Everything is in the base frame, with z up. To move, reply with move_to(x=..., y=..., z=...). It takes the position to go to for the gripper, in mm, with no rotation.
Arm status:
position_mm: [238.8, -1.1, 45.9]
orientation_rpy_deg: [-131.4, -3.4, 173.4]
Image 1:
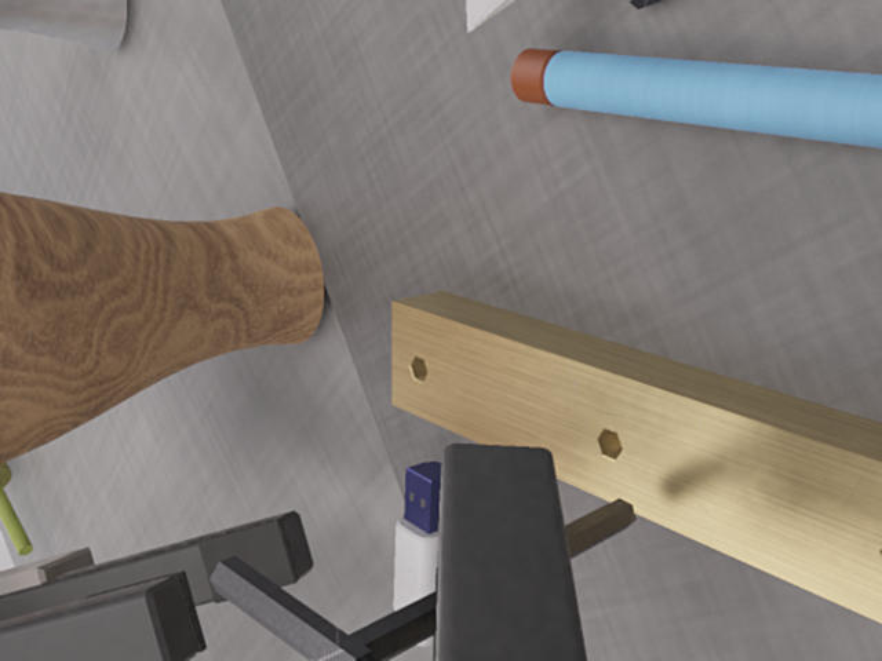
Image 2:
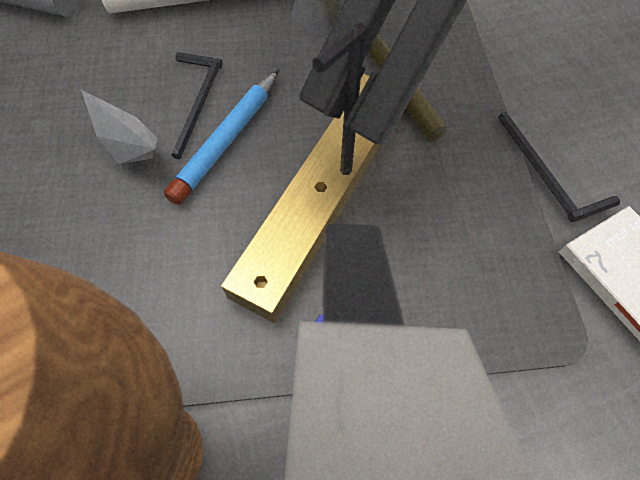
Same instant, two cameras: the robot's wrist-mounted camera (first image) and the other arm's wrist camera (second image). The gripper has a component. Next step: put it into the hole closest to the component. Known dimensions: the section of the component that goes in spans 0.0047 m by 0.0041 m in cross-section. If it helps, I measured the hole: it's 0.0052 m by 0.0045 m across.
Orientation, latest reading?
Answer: [-131.4, -3.4, 173.4]
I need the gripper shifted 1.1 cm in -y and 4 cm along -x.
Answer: move_to(x=198.8, y=-12.1, z=45.9)
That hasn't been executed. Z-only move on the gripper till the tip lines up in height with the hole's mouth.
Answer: move_to(x=238.8, y=-1.1, z=40.6)
